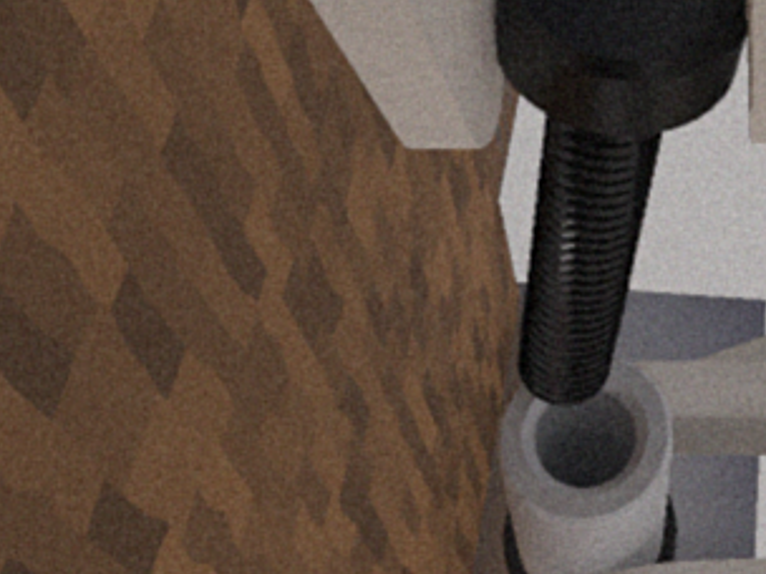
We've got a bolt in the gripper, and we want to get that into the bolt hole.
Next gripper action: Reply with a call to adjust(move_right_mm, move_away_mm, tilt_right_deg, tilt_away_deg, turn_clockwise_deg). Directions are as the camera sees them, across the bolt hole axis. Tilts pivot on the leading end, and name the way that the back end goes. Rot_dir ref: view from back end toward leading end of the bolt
adjust(1.3, -5.6, -7, -7, 0)

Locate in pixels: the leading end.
(564, 365)

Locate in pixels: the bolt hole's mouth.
(585, 433)

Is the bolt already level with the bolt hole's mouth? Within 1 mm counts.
Yes

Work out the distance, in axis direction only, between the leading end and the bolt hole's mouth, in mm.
1

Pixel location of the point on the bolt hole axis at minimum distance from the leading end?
(585, 429)

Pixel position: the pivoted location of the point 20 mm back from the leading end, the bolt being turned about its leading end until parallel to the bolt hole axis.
(555, 257)

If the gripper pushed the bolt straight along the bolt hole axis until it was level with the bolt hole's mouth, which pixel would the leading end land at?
(564, 369)
